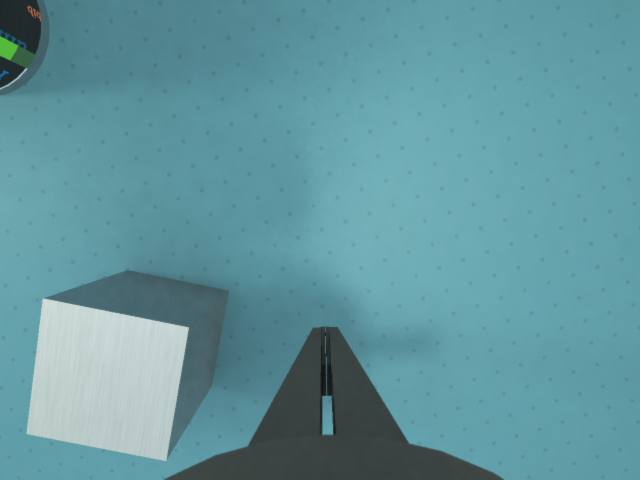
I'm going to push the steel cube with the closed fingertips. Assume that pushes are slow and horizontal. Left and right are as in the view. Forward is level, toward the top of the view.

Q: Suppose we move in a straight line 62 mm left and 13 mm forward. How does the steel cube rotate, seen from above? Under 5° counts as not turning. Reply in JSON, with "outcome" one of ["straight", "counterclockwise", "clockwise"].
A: {"outcome": "counterclockwise"}

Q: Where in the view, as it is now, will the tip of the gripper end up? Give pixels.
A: (196, 312)

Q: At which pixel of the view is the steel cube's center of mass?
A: (143, 350)

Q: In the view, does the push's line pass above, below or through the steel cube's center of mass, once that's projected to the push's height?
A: Above it

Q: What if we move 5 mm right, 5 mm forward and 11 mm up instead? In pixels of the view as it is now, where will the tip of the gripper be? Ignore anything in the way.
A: (336, 337)
